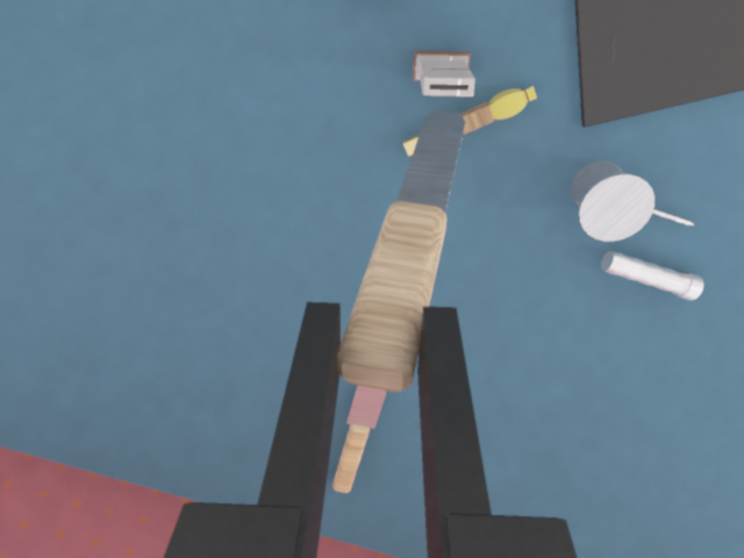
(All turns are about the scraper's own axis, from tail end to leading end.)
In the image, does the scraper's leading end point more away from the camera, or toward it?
Away
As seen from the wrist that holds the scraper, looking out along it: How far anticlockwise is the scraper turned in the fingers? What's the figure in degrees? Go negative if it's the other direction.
1
